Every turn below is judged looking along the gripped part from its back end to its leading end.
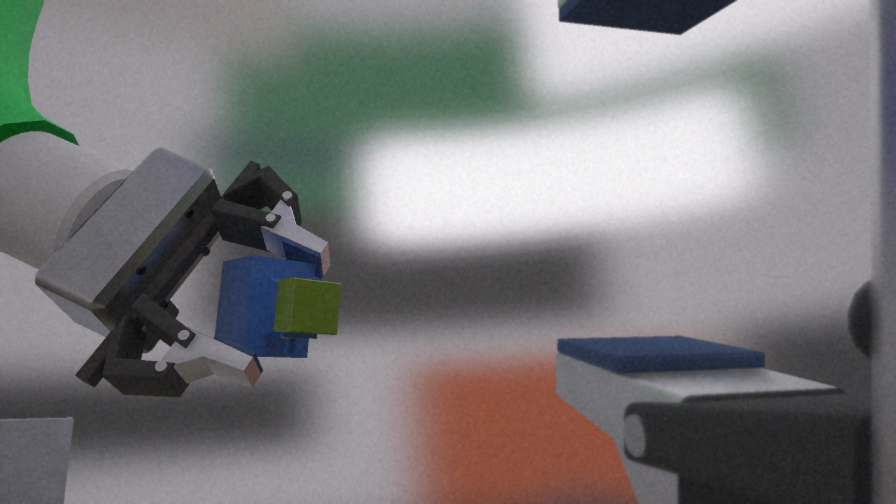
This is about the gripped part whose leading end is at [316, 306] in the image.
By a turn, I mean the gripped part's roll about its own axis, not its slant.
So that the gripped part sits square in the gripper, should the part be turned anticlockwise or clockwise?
anticlockwise
